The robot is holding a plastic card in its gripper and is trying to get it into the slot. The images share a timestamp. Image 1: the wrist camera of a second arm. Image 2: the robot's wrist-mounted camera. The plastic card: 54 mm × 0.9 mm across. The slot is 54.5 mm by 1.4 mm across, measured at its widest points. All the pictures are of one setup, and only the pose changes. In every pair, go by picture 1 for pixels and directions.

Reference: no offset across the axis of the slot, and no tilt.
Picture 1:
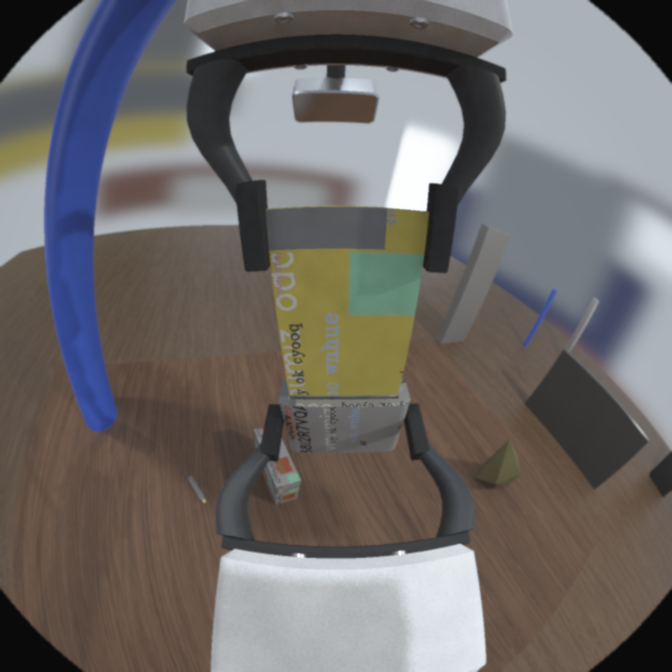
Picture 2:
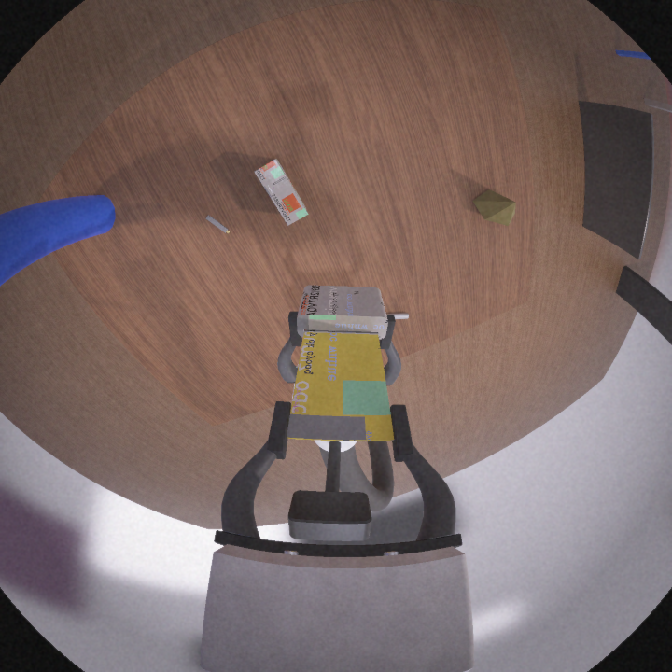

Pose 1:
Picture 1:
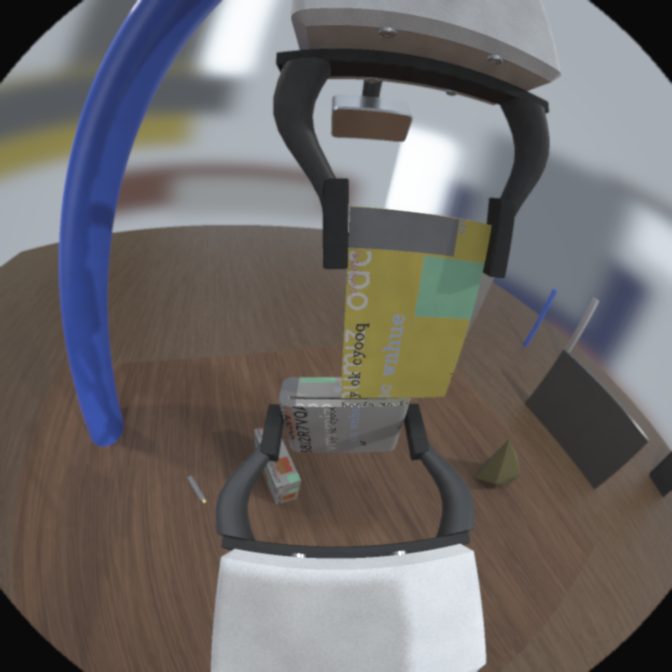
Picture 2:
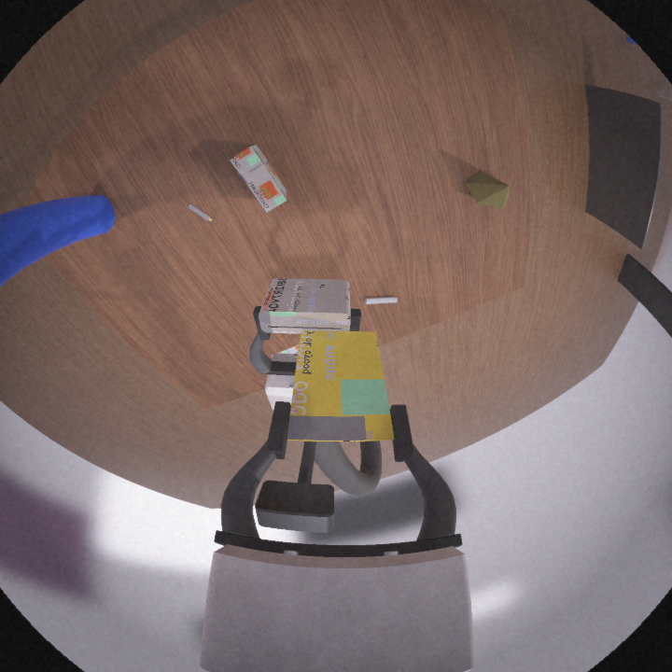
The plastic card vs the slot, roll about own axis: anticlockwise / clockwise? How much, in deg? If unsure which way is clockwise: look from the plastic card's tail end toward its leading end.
0°

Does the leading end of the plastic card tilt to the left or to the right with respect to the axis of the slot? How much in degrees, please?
Left, 1°

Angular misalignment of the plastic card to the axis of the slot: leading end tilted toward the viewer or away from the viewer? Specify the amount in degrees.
Toward, 3°

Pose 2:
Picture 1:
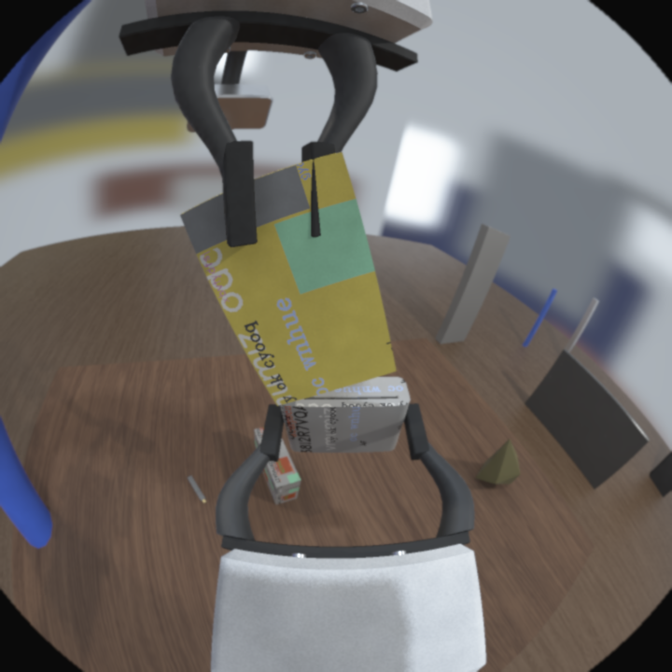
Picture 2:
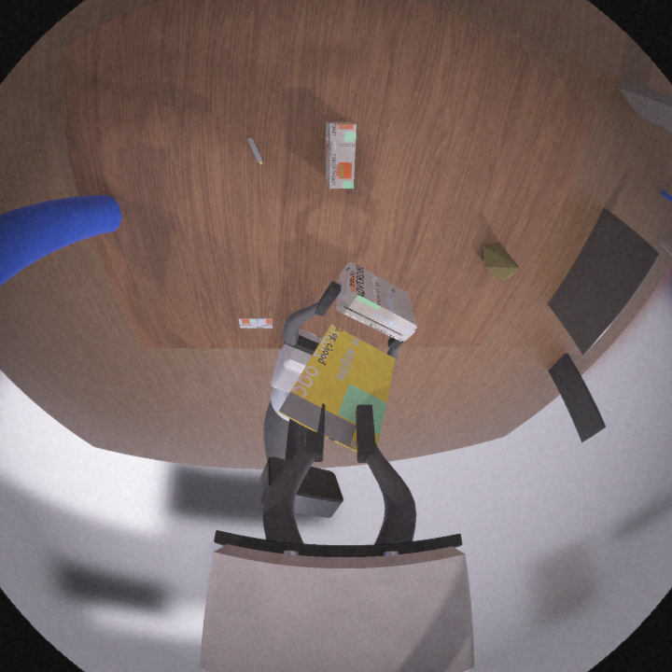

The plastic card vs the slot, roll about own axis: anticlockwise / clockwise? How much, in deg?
Anticlockwise, 7°

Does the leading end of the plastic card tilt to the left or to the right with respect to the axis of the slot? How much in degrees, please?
Right, 16°

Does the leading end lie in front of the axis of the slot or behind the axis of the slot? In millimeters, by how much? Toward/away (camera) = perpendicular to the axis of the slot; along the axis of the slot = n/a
In front, 9.4 mm

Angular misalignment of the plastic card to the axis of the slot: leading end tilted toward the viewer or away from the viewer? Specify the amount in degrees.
Toward, 2°

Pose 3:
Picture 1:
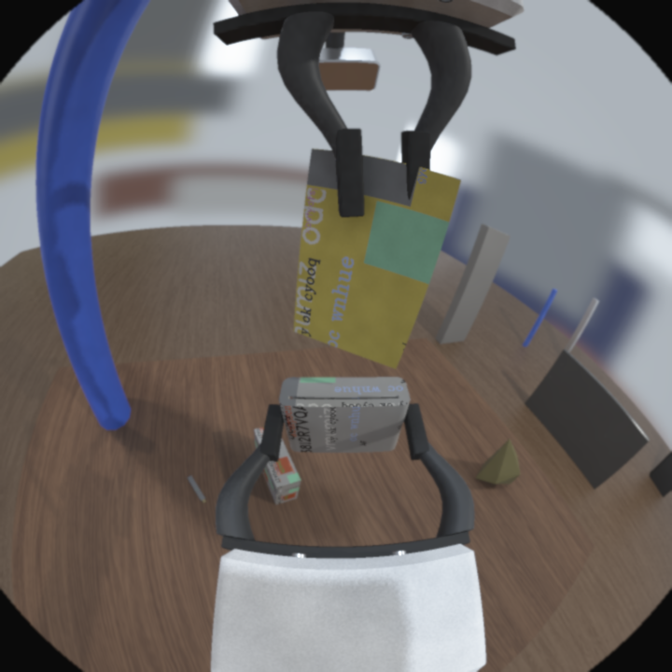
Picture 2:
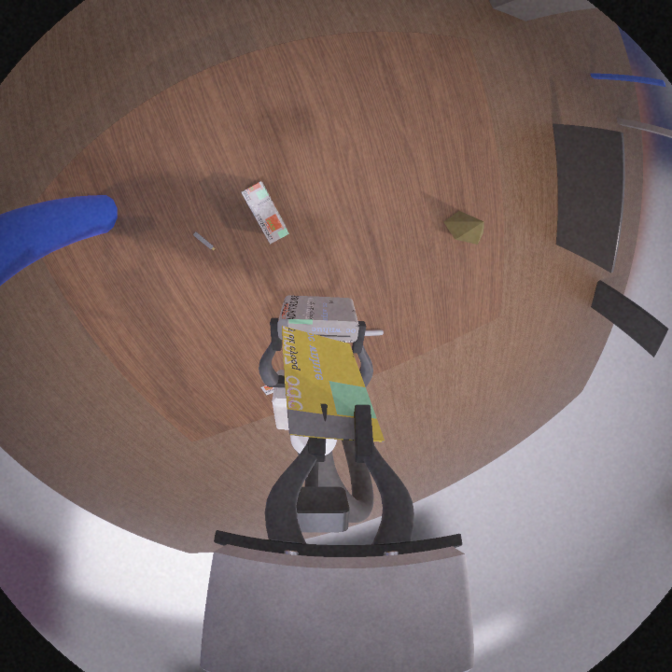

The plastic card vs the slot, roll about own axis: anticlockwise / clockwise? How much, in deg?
Clockwise, 21°

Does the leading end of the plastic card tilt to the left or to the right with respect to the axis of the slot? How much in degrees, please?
Left, 9°

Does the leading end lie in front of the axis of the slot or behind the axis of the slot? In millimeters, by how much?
Behind, 13.3 mm

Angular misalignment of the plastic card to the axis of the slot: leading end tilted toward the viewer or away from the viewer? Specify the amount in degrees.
Away, 3°

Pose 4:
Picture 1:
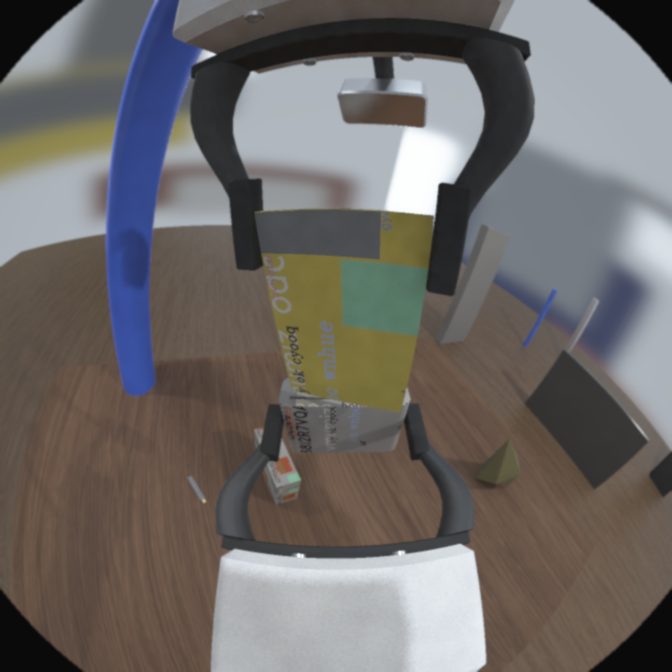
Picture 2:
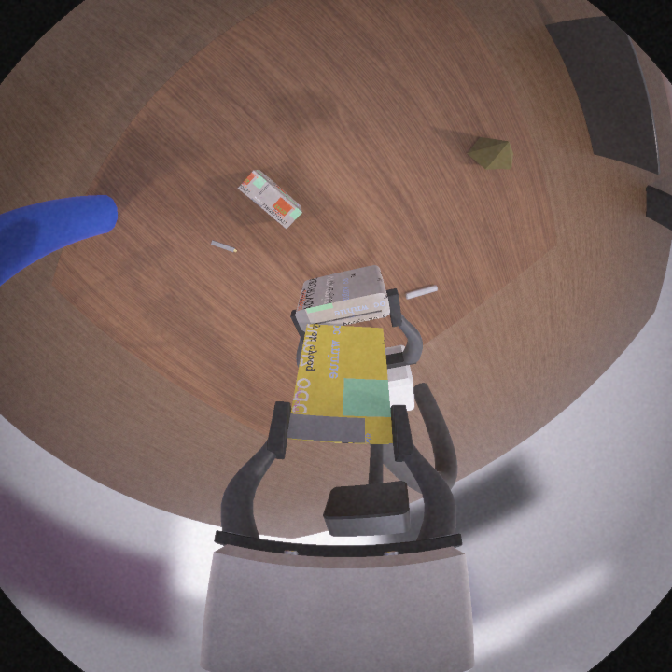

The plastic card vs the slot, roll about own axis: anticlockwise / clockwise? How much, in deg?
Clockwise, 17°

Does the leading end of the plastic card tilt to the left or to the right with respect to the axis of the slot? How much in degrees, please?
Right, 2°

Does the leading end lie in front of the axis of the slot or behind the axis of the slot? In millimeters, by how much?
In front, 4.8 mm

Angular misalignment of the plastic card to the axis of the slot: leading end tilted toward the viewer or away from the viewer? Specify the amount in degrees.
Away, 4°
